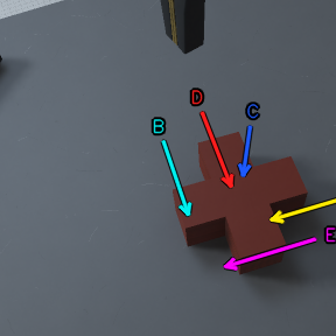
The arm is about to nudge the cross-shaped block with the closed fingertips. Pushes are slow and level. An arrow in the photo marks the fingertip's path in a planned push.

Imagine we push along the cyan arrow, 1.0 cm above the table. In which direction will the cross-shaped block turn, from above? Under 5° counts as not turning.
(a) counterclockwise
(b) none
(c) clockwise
a
